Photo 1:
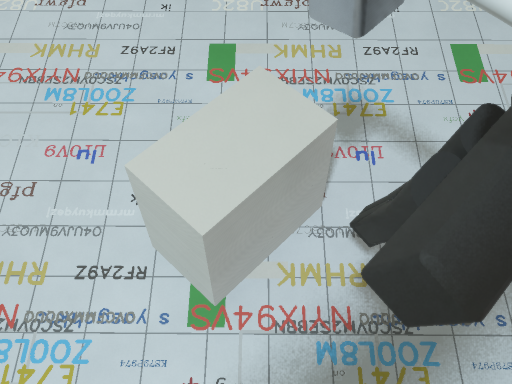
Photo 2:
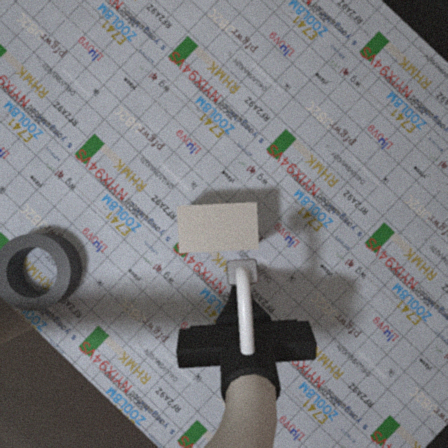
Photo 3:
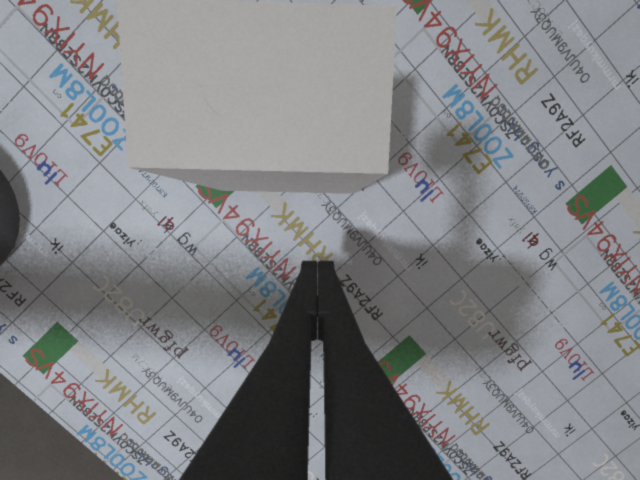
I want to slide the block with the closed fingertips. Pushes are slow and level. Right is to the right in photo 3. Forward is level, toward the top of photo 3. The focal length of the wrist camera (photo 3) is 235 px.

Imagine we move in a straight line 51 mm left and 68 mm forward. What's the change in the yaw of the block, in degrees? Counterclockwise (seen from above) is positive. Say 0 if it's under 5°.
-22

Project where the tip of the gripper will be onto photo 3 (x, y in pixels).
[222, 150]

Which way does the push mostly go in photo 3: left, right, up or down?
up

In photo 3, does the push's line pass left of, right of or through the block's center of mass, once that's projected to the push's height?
Left of it

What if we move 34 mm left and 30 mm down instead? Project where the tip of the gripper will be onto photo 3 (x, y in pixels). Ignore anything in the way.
[268, 262]

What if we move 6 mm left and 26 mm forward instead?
[306, 228]

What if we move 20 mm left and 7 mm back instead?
[281, 285]

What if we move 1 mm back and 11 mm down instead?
[317, 270]
